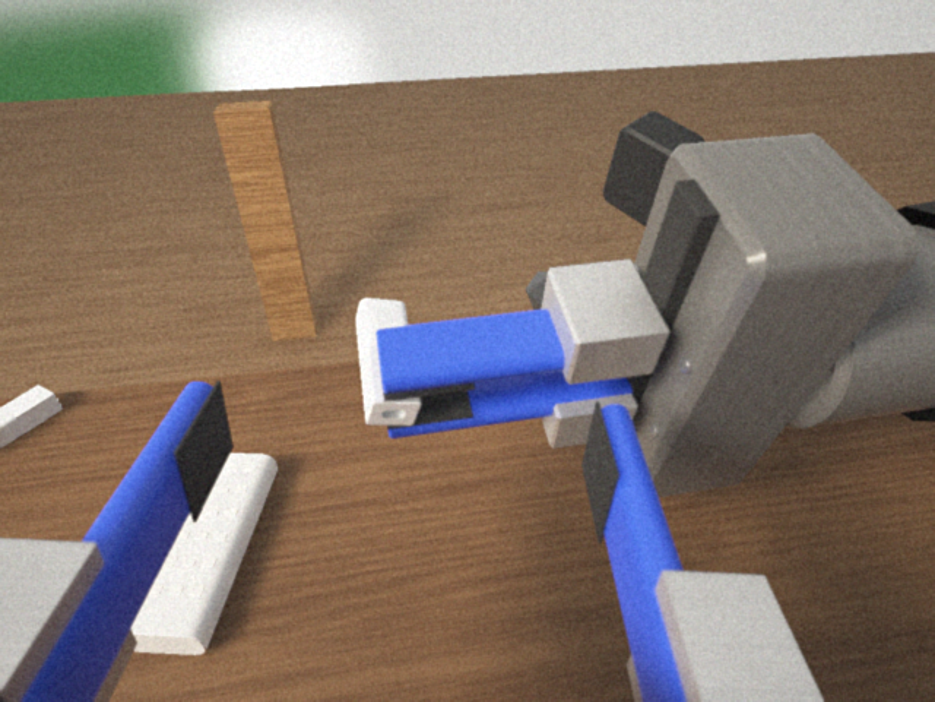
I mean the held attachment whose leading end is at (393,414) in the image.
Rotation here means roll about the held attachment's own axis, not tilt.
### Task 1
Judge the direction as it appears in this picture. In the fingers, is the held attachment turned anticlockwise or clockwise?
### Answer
Clockwise
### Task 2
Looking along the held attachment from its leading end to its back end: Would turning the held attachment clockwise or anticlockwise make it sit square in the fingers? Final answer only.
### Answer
Anticlockwise
